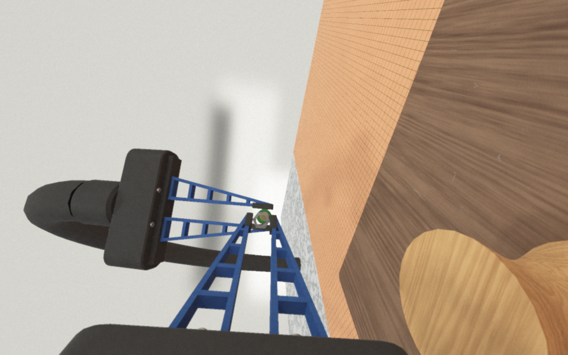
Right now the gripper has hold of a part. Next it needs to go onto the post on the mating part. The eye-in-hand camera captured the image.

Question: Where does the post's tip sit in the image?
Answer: (264, 216)
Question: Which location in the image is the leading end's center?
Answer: (260, 220)
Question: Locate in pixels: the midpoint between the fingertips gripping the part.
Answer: (261, 217)
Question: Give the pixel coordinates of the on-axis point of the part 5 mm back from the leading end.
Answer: (261, 220)
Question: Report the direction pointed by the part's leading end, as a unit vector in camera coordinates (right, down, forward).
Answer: [-0.13, 0.19, 0.97]
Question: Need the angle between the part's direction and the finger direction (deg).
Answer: 29.1
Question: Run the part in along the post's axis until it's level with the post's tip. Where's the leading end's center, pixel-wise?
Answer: (260, 220)
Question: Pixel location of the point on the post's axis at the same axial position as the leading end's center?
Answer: (264, 216)
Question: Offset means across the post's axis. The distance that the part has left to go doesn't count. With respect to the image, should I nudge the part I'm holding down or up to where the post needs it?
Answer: up
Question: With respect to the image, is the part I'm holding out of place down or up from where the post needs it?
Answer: down
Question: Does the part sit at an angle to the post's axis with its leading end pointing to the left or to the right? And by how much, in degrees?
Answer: Can't tell exactly from this view: somewhere between 20.0° left and 11.0° right. A closer look or another angle would help.
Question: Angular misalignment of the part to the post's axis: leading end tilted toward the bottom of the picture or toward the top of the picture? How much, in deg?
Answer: Unclear from this view: somewhere between 27.0° up and 4.0° down. I'd look again from closer, or from another side.
